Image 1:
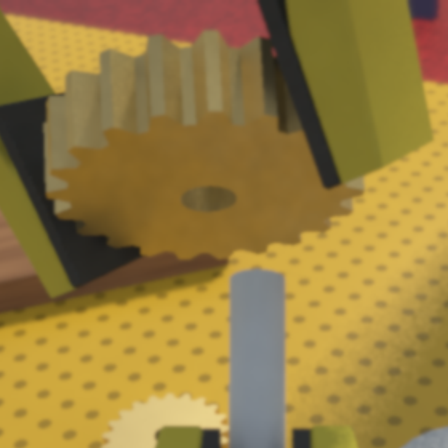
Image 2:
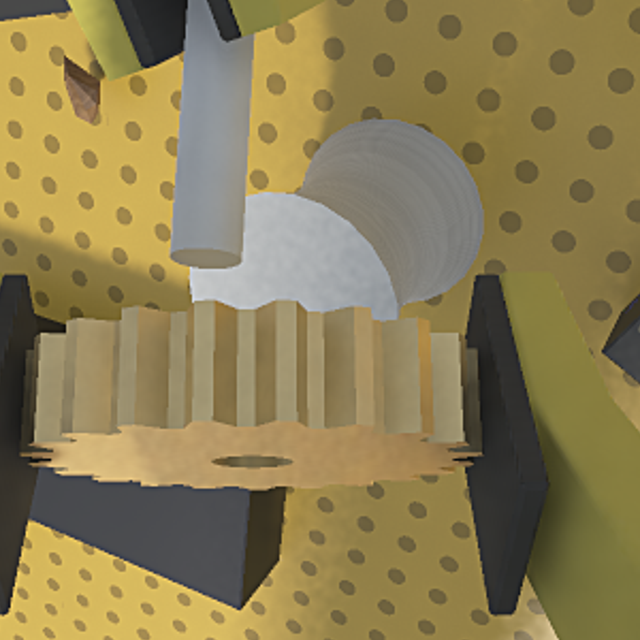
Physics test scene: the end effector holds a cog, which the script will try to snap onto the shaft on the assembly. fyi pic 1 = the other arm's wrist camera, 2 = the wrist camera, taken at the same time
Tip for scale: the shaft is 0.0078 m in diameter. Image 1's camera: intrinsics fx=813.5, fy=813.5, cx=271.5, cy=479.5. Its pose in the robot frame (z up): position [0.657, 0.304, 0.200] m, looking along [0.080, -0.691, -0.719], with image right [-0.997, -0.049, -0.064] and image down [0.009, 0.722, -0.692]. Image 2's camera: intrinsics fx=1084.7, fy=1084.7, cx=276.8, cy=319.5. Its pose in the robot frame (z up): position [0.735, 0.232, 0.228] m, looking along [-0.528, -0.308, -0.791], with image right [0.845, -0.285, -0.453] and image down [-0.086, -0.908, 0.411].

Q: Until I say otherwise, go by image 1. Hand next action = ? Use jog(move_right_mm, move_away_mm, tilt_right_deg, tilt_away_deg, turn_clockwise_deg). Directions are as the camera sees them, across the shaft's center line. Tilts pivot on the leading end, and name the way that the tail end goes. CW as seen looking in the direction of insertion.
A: jog(7.0, -0.6, 4, 0, 0)

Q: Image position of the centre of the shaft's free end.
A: (257, 279)

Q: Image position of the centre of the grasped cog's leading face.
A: (208, 199)

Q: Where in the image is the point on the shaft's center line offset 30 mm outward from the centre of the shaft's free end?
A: (257, 79)

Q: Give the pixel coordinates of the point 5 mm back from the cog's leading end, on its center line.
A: (206, 166)

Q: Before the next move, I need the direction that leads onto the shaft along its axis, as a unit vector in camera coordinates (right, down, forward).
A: [0.00, 0.99, -0.12]

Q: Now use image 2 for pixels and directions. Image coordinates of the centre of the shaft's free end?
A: (205, 258)

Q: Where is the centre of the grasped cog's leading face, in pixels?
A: (253, 363)

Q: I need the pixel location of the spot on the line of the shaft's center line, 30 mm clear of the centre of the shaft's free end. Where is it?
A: (187, 544)

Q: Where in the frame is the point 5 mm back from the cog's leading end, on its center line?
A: (252, 412)

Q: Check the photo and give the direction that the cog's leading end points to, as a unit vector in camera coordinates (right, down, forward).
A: [0.00, -0.96, 0.27]

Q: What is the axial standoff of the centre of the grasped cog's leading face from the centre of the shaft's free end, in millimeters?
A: 11.9

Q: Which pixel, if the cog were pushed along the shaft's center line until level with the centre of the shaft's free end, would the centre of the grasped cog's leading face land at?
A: (259, 250)

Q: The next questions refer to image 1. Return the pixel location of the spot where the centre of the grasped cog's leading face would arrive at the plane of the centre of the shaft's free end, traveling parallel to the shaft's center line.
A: (207, 280)

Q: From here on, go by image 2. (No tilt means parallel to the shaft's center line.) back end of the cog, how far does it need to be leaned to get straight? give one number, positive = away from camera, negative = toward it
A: +3°

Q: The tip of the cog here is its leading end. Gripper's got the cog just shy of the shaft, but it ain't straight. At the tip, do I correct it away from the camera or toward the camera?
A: Toward
